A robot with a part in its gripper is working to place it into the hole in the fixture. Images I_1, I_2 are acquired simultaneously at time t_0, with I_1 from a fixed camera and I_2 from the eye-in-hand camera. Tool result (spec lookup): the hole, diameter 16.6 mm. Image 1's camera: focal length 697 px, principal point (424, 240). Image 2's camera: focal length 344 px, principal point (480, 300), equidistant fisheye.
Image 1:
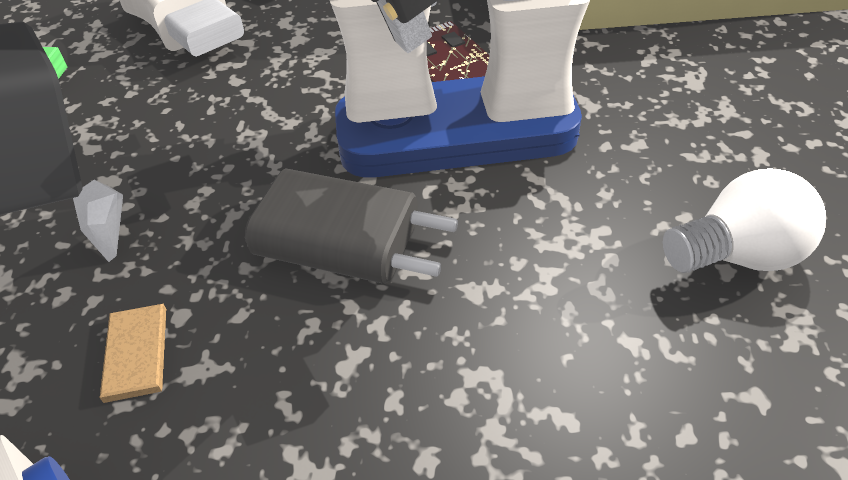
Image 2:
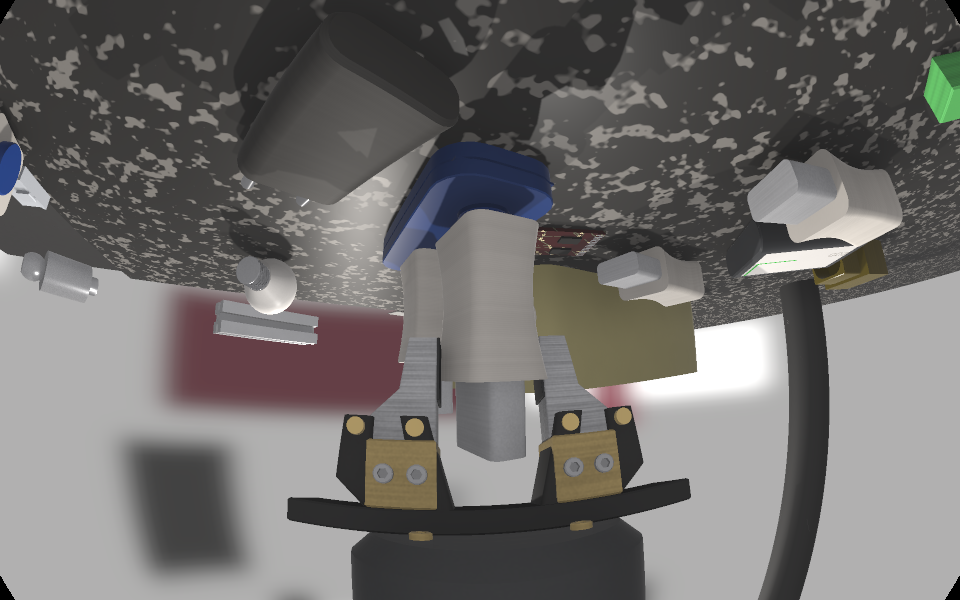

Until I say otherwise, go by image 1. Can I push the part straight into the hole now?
Yes. It's lined up and straight, so slide it straight in.
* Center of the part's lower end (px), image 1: (391, 112)
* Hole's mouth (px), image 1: (391, 114)
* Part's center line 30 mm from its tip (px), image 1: (384, 39)
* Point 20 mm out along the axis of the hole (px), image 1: (387, 68)
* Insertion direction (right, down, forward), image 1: [0.04, 0.67, 0.74]
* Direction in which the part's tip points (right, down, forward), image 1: [0.04, 0.67, 0.74]
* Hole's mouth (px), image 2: (483, 215)
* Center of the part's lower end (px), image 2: (483, 218)
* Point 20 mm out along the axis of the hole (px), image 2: (484, 275)
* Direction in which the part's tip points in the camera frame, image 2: [-0.02, -0.98, 0.21]
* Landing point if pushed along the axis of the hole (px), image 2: (483, 215)
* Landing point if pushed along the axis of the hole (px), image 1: (391, 114)
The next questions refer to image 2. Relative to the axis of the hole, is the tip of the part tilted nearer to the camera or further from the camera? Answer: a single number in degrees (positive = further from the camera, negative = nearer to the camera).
0
